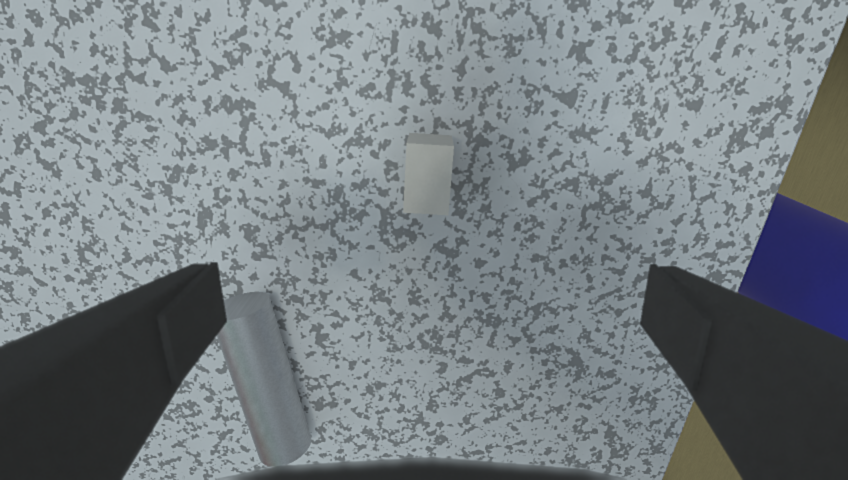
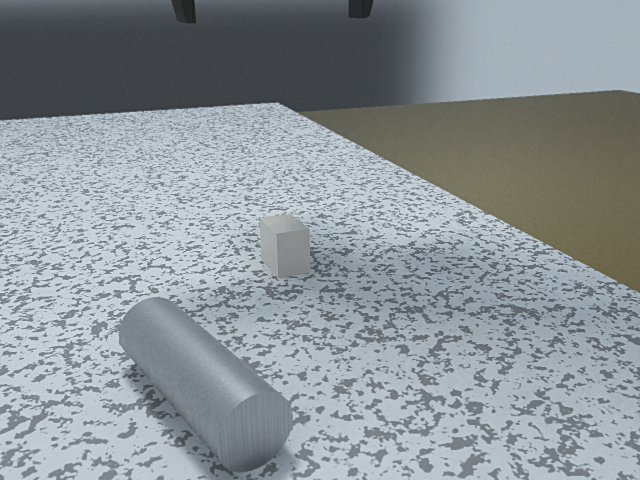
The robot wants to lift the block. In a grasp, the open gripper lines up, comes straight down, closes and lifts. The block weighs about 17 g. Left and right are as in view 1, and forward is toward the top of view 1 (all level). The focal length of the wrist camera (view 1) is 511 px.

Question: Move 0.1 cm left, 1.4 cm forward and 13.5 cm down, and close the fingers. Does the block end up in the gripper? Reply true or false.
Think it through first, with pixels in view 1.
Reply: Open fingertips: (326, 137) and (534, 137)
Their height above the table: 1.2 cm
Way in: clear.
The fingers overlap it by 1.7 cm from their tips.
Width at the pads: 2.0 cm
Once gripped, the pads press on it head-on.
Weight: about 17 g
Center of mass: (428, 172), 1.4 cm horizontally from the middle of where it's gripped
The pads can hold that.
Answer: true

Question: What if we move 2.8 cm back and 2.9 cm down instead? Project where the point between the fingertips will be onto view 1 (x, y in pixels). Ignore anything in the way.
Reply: (431, 332)

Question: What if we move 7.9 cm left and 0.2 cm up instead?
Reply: (89, 295)

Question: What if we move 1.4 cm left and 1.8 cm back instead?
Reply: (374, 357)

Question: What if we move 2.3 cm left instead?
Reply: (334, 292)

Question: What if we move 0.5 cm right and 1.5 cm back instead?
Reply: (454, 347)

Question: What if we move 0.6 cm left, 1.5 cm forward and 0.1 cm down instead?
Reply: (403, 232)

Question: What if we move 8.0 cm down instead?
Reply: (432, 197)
